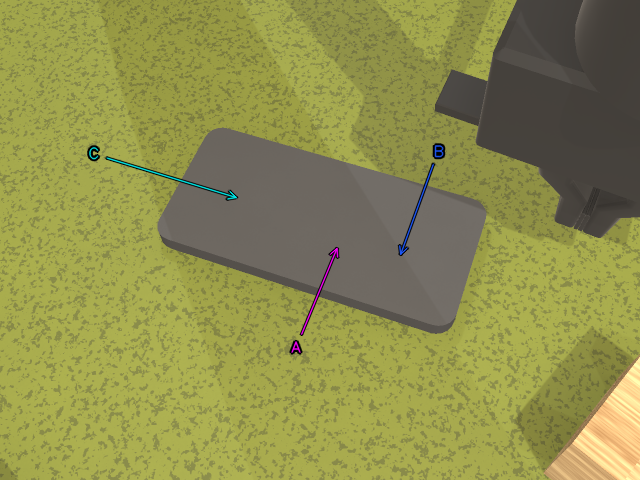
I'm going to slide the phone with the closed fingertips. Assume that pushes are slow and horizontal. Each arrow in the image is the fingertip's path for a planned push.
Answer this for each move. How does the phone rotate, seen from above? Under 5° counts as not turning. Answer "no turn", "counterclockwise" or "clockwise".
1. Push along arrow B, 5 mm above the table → clockwise
